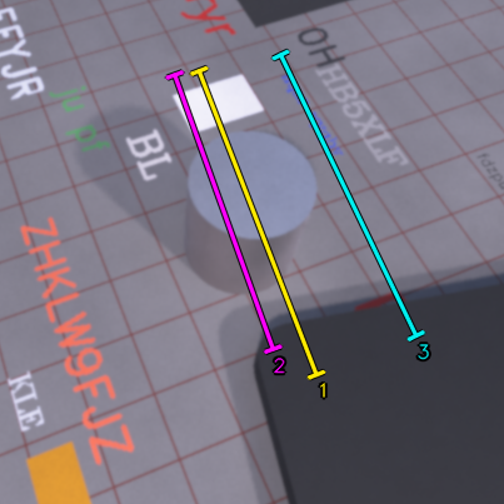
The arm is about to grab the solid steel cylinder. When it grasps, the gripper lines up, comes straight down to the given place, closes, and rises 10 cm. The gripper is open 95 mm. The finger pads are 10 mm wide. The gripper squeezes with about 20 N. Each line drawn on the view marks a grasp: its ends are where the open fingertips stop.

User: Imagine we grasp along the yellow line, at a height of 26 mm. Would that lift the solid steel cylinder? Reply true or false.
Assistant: true
